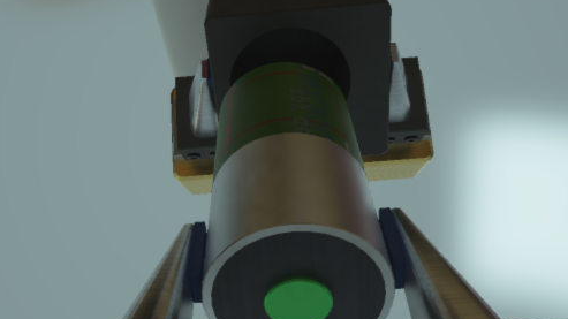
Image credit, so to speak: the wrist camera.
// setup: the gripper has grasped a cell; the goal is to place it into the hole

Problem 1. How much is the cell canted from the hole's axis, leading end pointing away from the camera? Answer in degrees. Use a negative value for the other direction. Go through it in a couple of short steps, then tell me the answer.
If it were straight, the cell would be seen about 30° from end-on
It's seen about 30° from end-on
Its back end leans 30 - 30 = 0°
Answer: 0

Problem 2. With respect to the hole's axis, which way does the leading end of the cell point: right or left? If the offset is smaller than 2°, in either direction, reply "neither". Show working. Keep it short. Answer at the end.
Leading end at [283, 120]
50 mm back along its center line: [294, 255]
If it were straight, that would be at [294, 255]
The difference has a component of 0.0 px right
At about 5.4 px/mm, that's 0.0 / 5.4 = 0.0 mm
Its back end leans asin(0.0 / 50) = 0° that way
Answer: neither

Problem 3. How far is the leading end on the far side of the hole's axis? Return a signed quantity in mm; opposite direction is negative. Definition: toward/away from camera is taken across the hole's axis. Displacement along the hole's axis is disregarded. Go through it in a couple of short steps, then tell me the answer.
Leading end at [283, 120], hole at [290, 84]
Gap along the axis ≈ 16.5 mm
Pushed straight in, it lands at [281, 91]
Its miss has a component of 5.4 px away from the camera
Scale that way ≈ 3.22 px/mm
Offset = 5.4 / 3.22 = 1.7 mm
Answer: 1.7

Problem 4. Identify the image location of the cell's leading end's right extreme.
[348, 114]

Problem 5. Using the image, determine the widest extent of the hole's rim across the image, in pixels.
121 px

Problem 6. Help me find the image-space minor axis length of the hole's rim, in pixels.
108 px

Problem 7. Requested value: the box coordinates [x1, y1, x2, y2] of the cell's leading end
[219, 61, 347, 173]

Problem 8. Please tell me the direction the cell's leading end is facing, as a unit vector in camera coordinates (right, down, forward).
[-0.01, -0.52, 0.85]

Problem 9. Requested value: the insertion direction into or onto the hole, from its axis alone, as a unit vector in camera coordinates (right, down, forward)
[-0.01, -0.52, 0.85]
